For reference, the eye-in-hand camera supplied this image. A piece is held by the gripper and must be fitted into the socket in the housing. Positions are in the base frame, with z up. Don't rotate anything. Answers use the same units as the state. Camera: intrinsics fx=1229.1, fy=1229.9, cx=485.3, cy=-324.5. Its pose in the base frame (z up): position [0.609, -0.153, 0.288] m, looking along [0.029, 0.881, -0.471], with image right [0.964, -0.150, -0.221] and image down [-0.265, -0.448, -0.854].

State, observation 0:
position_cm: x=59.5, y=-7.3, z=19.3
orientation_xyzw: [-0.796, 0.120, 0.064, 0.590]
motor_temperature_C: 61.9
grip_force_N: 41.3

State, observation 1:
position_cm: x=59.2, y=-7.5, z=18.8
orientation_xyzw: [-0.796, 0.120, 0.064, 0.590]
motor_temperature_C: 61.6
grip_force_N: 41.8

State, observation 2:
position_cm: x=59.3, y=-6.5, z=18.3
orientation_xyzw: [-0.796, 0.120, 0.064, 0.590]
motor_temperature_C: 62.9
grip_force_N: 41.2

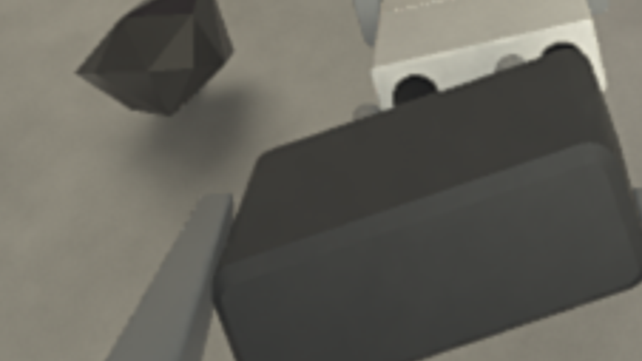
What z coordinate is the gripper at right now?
18.3 cm

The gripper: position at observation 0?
x=59.5, y=-7.3, z=19.3

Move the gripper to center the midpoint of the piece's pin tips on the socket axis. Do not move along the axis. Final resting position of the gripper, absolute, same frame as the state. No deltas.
x=59.9, y=-6.5, z=18.2
